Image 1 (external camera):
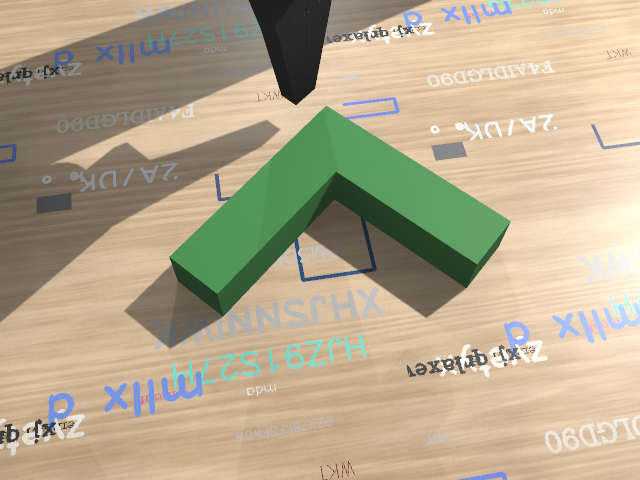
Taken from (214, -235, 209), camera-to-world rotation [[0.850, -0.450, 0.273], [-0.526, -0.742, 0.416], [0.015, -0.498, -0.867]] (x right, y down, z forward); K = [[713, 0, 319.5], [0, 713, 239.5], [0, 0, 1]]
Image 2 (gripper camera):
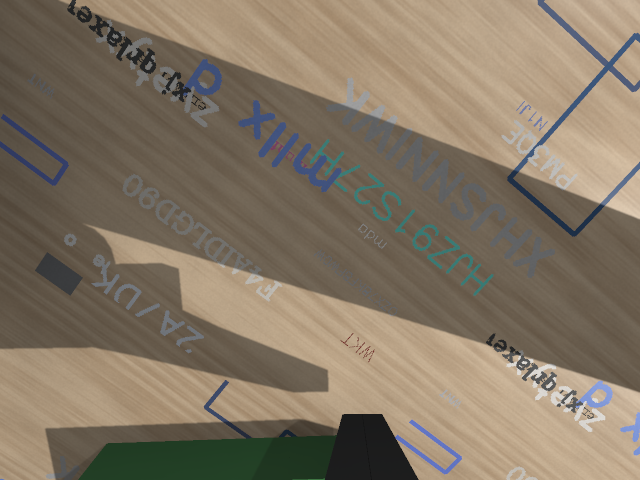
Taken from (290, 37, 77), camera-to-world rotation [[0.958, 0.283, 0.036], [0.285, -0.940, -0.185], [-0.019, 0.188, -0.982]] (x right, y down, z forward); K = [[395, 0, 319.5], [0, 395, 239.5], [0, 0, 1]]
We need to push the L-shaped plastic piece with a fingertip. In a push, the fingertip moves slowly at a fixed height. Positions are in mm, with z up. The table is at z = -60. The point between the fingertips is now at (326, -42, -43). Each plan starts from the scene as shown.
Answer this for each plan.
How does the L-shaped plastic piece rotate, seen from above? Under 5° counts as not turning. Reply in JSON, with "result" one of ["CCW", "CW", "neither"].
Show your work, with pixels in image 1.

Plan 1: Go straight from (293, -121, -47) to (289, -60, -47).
Center of mass: (335, 207)
Path: (327, 259) to (248, 158)
Looking along the push, its line passes 18 mm left of the center of mass.
Pushing on the left turns it clockwise.
Answer: {"result": "CW"}

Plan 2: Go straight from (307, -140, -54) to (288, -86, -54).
Center of mass: (335, 207)
Path: (381, 284) to (274, 211)
Looking along the push, its line passes 16 mm left of the center of mass.
Pushing on the left turns it clockwise.
Answer: {"result": "CW"}
